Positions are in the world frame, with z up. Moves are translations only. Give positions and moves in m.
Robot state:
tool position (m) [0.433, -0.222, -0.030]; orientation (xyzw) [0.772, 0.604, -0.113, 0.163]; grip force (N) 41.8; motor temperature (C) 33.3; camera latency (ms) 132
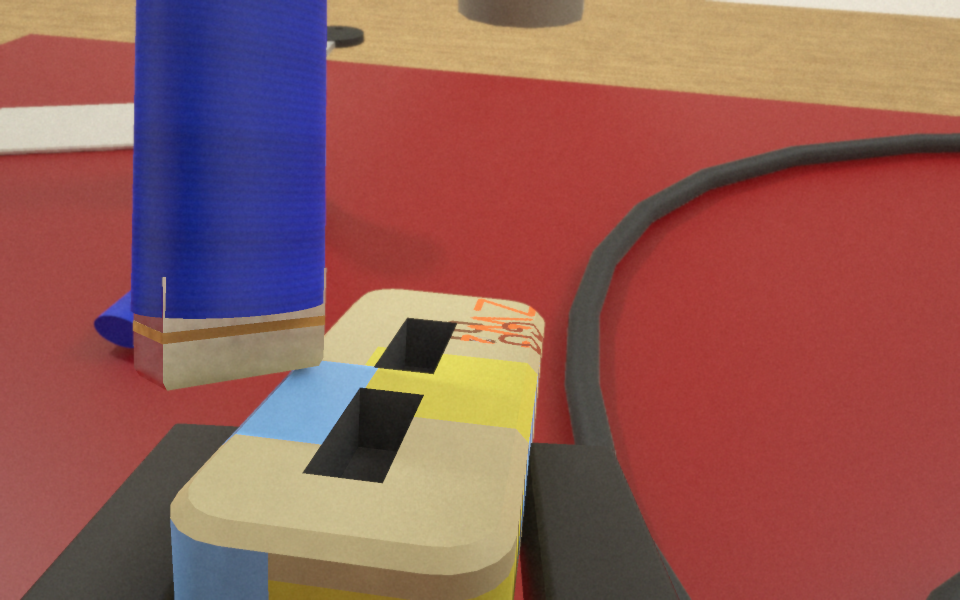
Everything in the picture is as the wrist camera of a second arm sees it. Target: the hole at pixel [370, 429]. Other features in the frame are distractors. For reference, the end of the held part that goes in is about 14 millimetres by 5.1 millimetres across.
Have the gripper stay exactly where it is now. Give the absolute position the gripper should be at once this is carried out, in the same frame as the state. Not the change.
[0.433, -0.222, -0.030]
